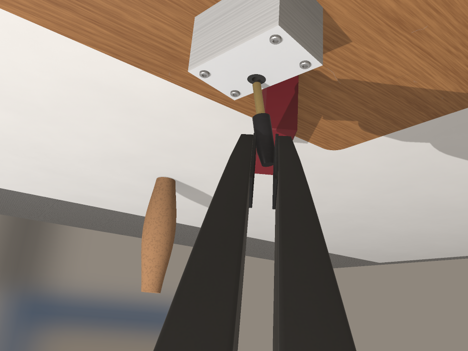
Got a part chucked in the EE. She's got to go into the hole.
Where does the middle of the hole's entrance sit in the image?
[256, 79]
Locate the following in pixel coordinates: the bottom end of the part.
[256, 83]
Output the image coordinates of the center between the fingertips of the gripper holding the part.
[265, 148]
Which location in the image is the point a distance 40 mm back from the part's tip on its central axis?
[267, 162]
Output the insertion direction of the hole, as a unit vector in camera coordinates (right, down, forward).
[0.07, -0.94, 0.33]
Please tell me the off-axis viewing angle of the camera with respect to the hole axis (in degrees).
57°
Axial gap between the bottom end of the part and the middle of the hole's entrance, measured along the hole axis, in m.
0.001 m
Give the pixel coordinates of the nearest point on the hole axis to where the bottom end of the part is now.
[256, 81]
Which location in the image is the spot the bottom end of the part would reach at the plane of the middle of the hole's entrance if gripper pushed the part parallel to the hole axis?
[256, 80]
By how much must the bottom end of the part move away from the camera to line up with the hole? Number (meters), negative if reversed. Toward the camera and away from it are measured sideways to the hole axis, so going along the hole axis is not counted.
-0.001
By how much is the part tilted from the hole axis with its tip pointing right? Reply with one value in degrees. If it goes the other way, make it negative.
-10
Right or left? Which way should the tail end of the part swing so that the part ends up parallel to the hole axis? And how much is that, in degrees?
Left, 10°
